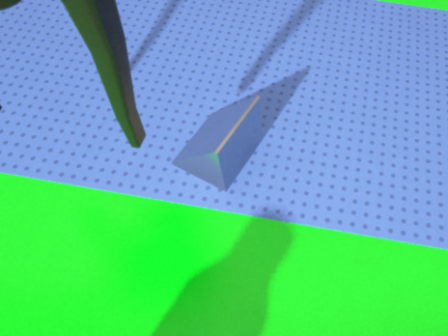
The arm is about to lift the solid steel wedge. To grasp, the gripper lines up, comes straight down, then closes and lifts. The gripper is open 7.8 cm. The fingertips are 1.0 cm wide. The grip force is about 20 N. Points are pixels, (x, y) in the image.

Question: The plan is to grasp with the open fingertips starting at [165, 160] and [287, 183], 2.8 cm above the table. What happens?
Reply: A finger catches its edge, and pushes it aside.
